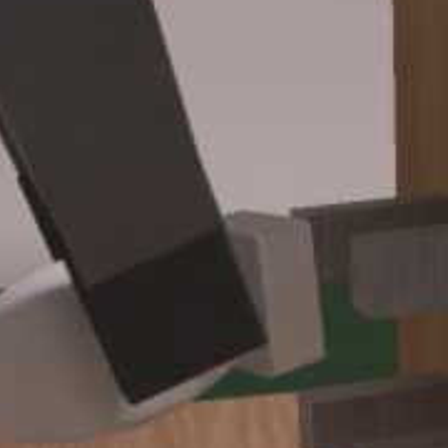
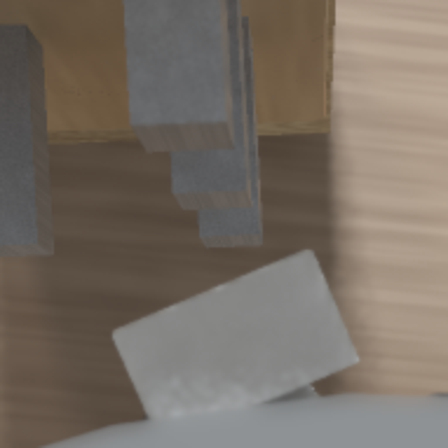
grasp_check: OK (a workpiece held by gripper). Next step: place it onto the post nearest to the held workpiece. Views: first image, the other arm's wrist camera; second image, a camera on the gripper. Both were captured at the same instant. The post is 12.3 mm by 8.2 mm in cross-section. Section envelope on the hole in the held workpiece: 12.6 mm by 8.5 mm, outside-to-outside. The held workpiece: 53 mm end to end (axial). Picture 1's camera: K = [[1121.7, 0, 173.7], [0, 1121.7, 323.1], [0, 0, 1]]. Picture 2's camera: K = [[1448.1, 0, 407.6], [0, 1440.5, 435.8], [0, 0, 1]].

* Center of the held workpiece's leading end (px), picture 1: (281, 282)
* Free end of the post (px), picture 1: (360, 276)
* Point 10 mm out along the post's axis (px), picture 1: (302, 284)
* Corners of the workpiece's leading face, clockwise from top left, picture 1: (238, 208), (311, 219), (326, 359), (254, 338)
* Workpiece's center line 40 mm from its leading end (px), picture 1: (58, 357)
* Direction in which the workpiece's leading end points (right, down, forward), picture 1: [0.82, -0.28, 0.50]
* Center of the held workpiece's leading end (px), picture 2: (217, 291)
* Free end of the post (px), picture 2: (184, 137)
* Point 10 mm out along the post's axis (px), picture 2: (190, 247)
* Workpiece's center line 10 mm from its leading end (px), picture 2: (261, 393)
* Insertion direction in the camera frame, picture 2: [-0.05, -1.00, -0.01]
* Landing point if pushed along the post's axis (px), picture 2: (208, 133)
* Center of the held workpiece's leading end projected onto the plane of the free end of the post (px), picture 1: (366, 271)
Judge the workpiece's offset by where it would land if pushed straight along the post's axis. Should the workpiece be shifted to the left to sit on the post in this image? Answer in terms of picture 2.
Yes
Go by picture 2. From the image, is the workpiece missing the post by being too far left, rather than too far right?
No
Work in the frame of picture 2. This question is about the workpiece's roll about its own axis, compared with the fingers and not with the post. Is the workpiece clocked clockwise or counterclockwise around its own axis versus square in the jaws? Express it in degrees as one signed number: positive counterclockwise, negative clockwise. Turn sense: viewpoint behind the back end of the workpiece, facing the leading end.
-1
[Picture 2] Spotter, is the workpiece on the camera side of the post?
Yes
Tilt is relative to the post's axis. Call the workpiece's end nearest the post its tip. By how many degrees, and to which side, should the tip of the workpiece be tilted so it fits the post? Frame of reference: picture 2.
21° to the right
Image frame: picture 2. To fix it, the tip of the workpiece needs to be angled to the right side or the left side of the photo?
It needs to be angled to the right side.
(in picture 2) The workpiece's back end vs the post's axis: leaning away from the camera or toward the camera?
Away
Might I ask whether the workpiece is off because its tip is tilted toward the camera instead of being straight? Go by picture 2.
Yes
